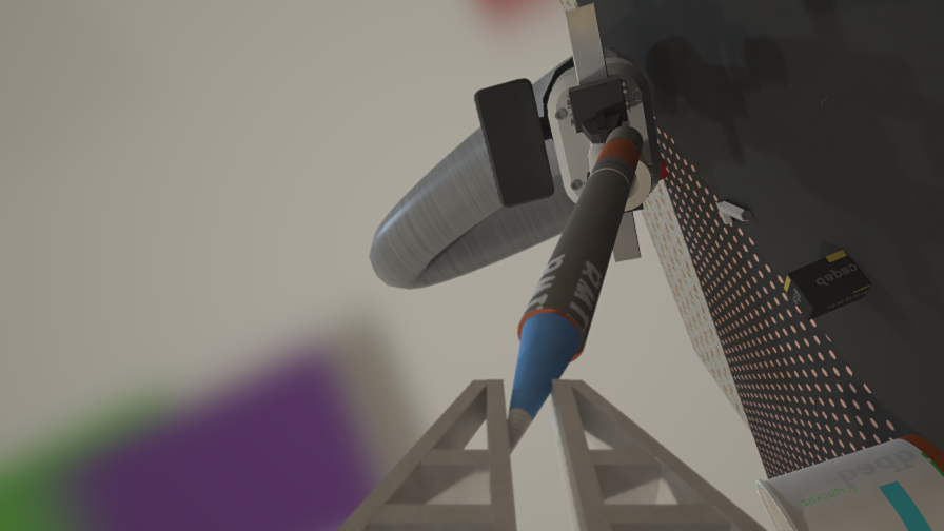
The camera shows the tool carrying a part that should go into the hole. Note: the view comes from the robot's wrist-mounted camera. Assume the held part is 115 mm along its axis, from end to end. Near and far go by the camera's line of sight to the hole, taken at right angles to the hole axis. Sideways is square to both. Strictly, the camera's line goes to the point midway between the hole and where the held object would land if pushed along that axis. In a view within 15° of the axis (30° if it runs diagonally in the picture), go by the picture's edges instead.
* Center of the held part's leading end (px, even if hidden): (625, 142)
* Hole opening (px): (621, 184)
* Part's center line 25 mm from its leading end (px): (613, 173)
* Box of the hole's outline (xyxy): [603, 167, 639, 200]
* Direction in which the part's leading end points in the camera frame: [0.34, -0.48, 0.81]
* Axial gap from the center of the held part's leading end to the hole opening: 29.8 mm
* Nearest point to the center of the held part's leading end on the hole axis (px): (628, 216)
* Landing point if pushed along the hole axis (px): (617, 119)
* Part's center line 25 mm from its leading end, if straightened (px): (633, 168)

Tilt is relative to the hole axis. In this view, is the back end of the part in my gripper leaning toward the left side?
Yes

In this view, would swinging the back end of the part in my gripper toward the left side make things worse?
Yes

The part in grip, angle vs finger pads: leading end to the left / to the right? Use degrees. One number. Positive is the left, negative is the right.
-20

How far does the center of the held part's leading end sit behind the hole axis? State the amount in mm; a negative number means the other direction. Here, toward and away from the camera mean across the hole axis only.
-21.9

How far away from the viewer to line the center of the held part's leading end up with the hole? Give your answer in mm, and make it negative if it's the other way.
21.9
